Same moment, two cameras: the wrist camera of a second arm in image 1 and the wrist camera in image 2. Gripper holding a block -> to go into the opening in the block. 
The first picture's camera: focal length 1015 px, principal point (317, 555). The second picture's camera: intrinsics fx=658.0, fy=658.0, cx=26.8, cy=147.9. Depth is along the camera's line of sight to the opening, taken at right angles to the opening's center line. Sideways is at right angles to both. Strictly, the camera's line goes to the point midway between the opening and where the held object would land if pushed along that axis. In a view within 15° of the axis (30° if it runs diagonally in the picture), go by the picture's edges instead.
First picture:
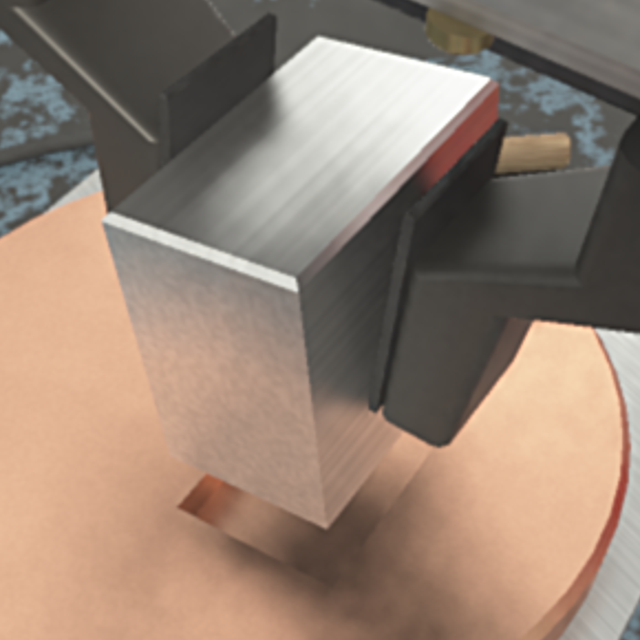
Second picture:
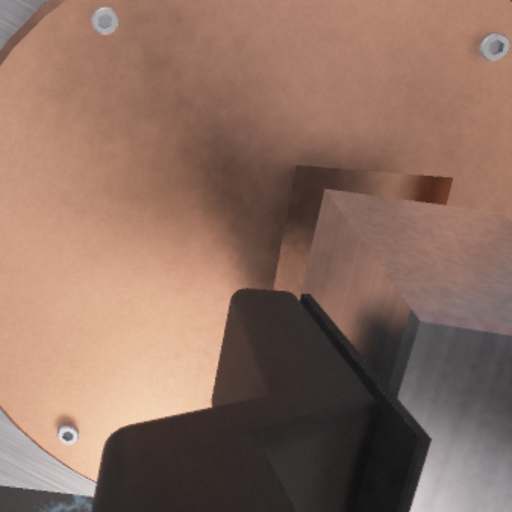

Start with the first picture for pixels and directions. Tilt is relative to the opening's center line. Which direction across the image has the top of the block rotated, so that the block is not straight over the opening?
Left

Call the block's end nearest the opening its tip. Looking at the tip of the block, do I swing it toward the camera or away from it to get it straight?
Away

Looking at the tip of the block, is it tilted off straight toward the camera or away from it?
Toward

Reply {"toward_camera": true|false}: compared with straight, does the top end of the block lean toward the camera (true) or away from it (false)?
{"toward_camera": false}

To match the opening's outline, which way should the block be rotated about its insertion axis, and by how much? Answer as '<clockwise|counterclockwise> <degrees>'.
counterclockwise 2
